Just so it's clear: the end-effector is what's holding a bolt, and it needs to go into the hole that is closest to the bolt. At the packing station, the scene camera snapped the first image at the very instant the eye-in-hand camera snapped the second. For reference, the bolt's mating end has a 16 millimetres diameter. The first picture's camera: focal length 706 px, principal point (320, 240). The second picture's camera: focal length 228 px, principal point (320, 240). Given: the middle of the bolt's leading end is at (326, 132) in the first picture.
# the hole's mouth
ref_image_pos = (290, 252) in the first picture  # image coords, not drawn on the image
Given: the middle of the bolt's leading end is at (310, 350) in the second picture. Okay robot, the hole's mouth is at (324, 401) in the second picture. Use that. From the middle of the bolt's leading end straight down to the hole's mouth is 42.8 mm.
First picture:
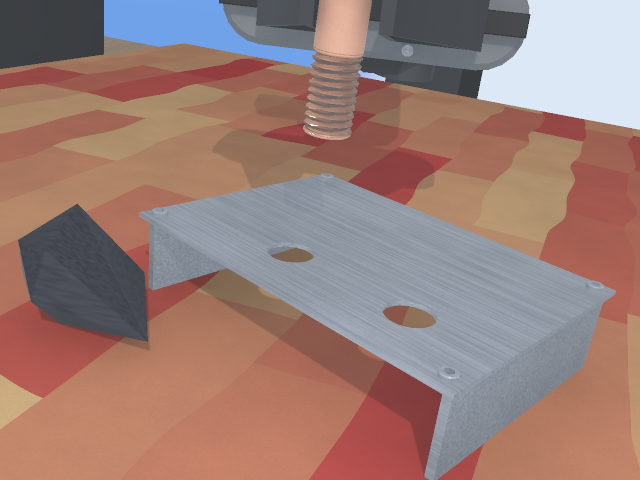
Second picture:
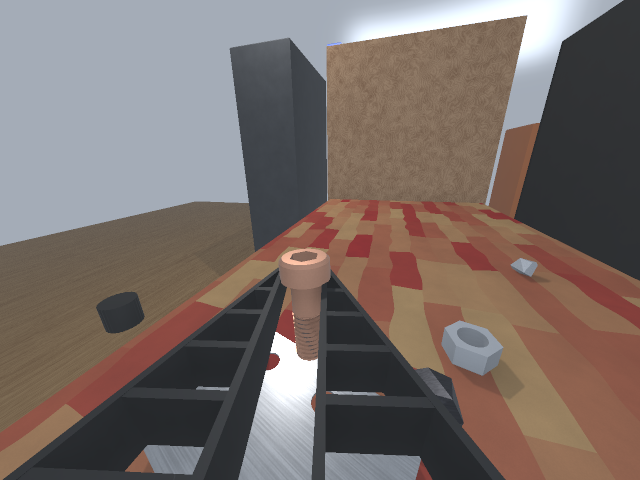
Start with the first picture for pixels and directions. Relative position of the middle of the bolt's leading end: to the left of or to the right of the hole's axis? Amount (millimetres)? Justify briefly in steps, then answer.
Tip at (326, 132), hole at (290, 252)
Gap along the axis ≈ 42.8 mm
Pushed straight in, it lands at (311, 253)
Its miss has a component of 20.8 px to the right
Scale that way ≈ 2.91 px/mm
Offset = 20.8 / 2.91 = 7.1 mm
Final answer: right, 7.1 mm
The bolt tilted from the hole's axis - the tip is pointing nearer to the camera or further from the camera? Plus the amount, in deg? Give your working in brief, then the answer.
If it were straight, the bolt would be seen about 76° from end-on
It's seen about 73° from end-on
Its back end leans 76 - 73 = 3° nearer to the camera, so its tip points further from the camera
Final answer: further, 3°
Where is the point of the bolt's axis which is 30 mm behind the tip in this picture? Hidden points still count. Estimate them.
(340, 37)
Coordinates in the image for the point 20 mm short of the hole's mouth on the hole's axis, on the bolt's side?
(296, 197)
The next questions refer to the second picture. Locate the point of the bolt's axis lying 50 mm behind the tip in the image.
(304, 266)
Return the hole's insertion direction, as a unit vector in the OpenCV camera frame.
[0.02, 0.94, 0.34]
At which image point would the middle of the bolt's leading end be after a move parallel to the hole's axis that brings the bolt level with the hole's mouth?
(312, 404)
